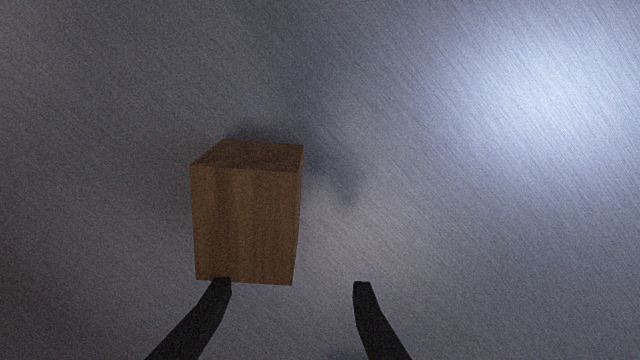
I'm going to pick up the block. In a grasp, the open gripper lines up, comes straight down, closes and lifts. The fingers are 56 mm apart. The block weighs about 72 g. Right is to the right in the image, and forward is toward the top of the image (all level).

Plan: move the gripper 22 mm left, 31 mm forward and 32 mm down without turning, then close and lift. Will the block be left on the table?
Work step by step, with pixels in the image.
Open fingertips: (198, 197) and (306, 201)
Their height above the table: 18 mm
Way in: clear.
The fingers overlap it by 31 mm from their tips.
Width at the pads: 44 mm
Once gripped, the pads press on it head-on.
Weight: about 72 g
Center of mass: (254, 206), 1 mm horizontally from the middle of where it's gripped
The pads can hold that.
Answer: No
